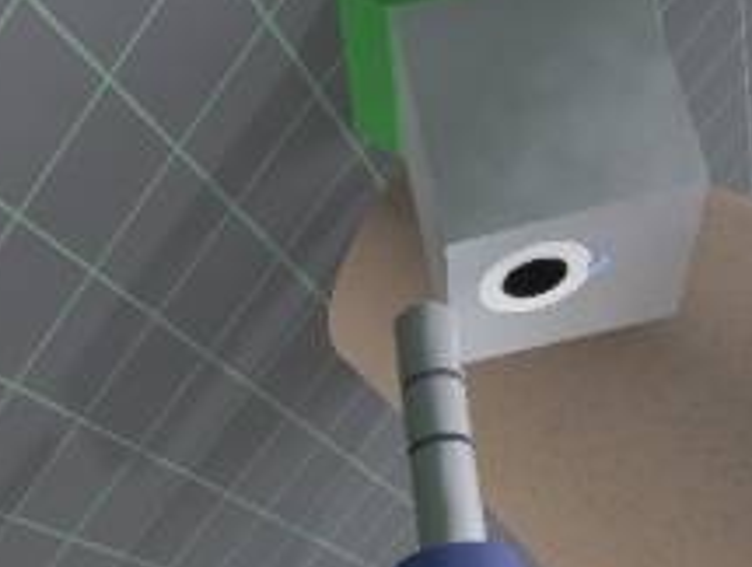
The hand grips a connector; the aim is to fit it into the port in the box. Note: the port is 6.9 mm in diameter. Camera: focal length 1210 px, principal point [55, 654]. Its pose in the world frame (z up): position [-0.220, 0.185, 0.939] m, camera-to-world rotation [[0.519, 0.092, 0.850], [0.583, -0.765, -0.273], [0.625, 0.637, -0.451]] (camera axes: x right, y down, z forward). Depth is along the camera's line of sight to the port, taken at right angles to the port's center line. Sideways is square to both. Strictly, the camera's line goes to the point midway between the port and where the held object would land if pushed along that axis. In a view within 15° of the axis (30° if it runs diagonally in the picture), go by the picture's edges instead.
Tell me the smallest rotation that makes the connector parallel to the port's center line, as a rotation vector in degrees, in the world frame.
[-3, 2, 1]

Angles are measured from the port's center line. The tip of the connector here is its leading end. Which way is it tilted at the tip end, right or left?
right

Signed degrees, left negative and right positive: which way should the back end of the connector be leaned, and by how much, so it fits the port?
+4°

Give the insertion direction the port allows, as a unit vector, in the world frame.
[0.19, 0.57, -0.80]

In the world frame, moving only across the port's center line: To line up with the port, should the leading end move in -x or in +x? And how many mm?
4.2 mm +x
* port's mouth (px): [534, 278]
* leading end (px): [422, 313]
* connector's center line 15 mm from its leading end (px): [438, 435]
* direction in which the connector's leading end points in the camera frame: [0.00, -0.93, 0.36]
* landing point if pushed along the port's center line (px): [419, 298]
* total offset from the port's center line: 11.9 mm
